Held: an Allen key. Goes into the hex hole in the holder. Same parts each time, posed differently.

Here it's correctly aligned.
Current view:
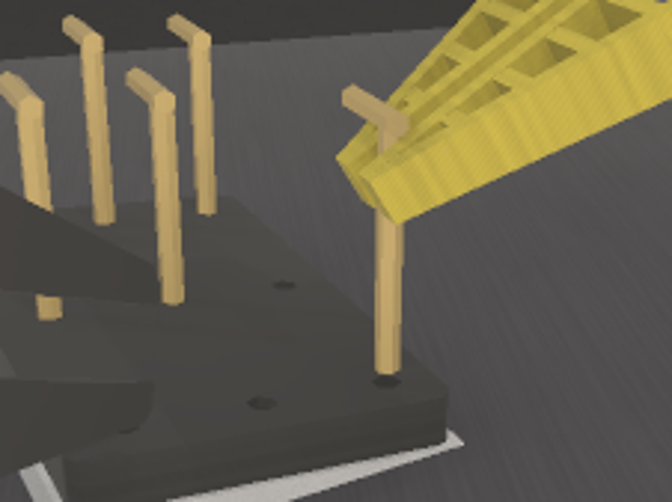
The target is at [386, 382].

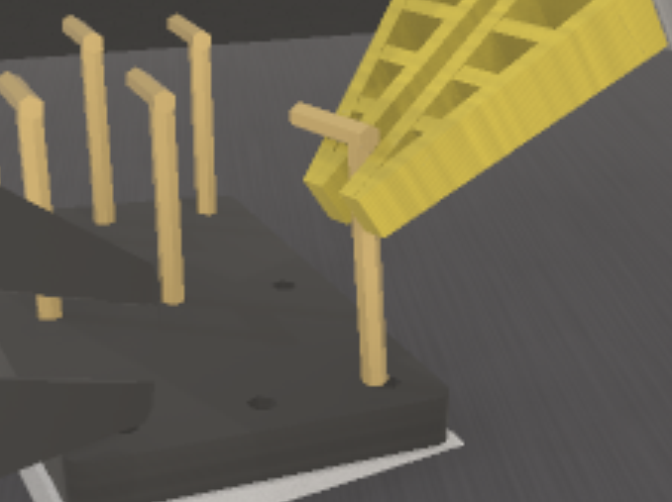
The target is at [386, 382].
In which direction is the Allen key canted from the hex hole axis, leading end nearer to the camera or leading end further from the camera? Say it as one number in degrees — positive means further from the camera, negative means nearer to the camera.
2
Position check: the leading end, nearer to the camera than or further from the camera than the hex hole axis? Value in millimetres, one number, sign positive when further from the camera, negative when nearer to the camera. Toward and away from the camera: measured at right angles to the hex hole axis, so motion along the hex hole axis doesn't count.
-0.7
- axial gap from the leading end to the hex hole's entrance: 0.3 mm

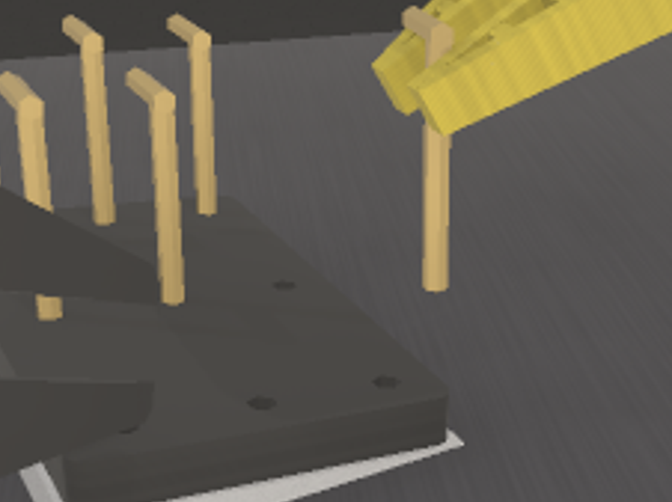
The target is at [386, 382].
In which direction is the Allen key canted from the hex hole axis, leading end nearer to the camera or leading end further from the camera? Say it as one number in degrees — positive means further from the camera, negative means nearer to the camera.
-2
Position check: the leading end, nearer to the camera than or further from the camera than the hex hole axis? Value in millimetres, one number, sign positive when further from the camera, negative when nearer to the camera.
7.6
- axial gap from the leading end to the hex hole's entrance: 12.8 mm

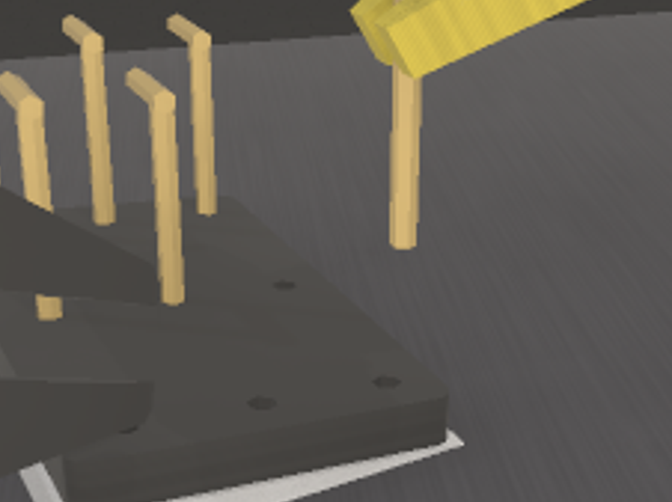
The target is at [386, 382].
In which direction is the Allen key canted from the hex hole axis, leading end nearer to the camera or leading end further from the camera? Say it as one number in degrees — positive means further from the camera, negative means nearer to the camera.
0
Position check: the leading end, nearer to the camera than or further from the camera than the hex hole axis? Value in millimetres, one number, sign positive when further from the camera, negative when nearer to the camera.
-2.5
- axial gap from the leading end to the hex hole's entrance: 23.1 mm

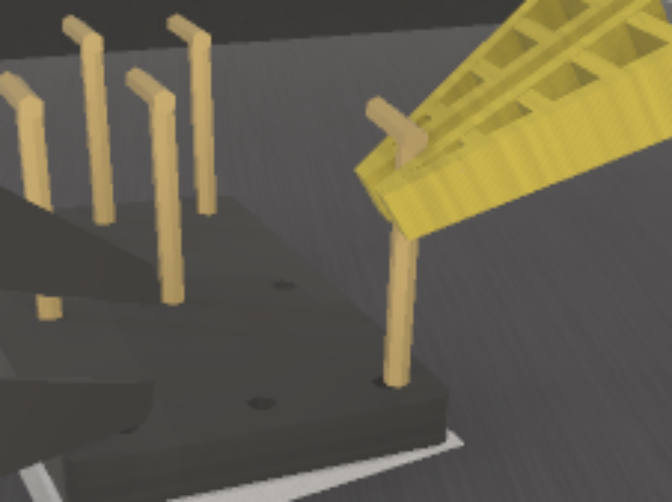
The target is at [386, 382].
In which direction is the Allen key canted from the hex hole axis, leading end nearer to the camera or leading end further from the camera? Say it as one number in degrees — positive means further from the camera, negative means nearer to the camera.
1
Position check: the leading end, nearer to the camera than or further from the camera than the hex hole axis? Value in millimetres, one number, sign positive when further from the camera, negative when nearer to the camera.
-1.4
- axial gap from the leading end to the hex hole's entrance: 0.6 mm
